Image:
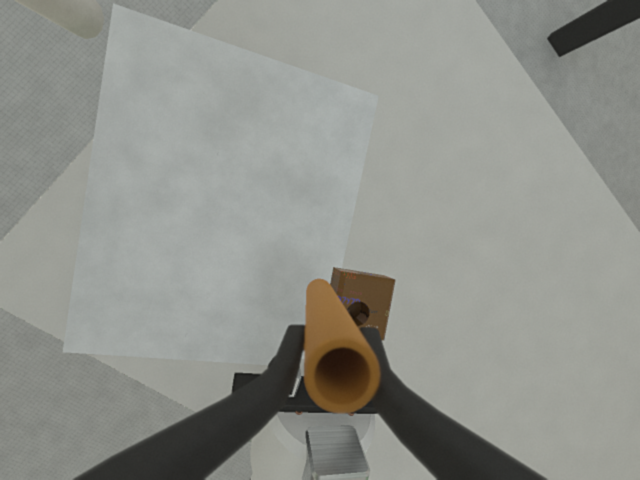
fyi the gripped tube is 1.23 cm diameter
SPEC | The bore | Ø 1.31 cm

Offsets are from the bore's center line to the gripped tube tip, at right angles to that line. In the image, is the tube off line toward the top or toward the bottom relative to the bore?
Toward the top

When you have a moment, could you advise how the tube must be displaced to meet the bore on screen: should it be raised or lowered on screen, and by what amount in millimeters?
Lowered, 14.9 mm

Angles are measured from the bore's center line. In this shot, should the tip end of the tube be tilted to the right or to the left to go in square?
It should be tilted to the left.

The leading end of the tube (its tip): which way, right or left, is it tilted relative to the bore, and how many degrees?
Right, 11°

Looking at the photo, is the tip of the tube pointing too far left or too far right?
It's pointing too far right.

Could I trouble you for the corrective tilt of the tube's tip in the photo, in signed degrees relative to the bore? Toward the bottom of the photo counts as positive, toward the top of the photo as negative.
-5°

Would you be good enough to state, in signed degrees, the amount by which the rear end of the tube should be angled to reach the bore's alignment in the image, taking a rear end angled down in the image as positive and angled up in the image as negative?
+5°

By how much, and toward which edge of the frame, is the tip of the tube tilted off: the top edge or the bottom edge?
5° toward the bottom edge

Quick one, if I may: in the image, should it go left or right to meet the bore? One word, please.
right

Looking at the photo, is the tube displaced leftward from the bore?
Yes

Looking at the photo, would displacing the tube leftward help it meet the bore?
No
